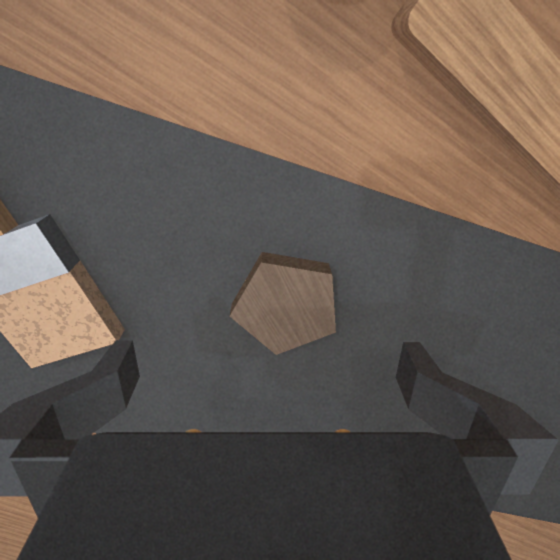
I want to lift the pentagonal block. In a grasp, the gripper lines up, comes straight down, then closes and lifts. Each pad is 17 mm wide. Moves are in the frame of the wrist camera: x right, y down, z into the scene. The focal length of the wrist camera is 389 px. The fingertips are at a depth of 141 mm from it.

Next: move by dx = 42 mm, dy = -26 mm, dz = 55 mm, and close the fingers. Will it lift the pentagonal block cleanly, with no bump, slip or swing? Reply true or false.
false

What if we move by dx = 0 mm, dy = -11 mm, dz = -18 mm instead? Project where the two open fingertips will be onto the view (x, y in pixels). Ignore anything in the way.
[115, 336] and [416, 338]

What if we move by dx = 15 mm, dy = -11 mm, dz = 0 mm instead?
[179, 328] and [441, 330]

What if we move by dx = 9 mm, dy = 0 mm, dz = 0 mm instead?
[161, 359] and [423, 360]

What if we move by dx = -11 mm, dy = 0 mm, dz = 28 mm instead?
[134, 345] and [353, 347]

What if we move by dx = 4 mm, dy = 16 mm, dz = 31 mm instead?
[172, 382] and [387, 382]

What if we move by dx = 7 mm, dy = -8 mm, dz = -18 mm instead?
[136, 346] and [438, 347]

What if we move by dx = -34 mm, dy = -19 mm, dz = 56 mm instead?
[110, 297] and [298, 299]

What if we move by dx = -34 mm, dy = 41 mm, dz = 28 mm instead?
[82, 441] and [302, 440]
